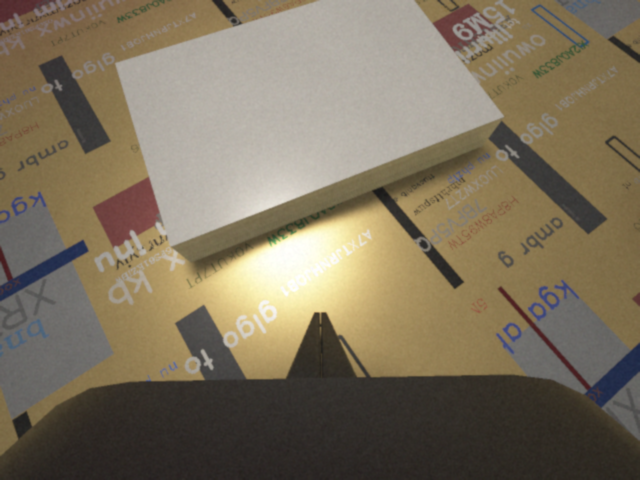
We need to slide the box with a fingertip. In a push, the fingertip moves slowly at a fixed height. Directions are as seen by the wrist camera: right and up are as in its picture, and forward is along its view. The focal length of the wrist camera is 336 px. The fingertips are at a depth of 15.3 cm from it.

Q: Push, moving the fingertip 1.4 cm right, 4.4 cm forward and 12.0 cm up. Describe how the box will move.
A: It slides, and turns counterclockwise by about 20° (seen from above).

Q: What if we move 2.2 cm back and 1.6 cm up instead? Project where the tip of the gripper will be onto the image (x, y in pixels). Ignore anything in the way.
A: (320, 291)

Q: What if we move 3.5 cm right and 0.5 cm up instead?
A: (397, 307)

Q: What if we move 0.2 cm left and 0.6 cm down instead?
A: (315, 331)

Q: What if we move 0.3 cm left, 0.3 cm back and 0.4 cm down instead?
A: (312, 327)

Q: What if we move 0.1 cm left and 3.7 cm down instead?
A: (317, 399)
